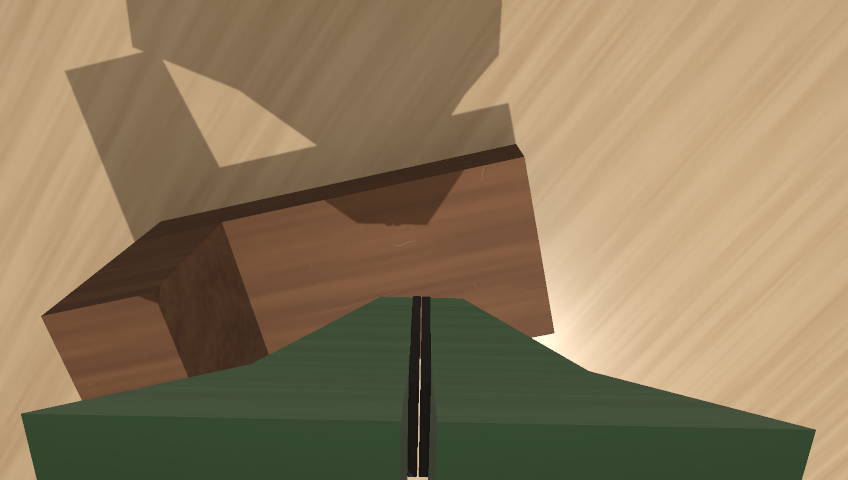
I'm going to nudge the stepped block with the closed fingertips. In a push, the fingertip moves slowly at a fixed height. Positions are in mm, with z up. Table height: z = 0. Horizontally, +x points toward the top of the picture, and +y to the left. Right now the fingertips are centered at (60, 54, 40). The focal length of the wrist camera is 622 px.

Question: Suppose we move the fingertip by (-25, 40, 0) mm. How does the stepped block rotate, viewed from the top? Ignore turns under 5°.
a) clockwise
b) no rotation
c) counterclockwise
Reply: a

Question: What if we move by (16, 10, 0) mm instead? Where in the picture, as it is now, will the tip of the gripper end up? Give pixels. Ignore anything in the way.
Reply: (359, 247)
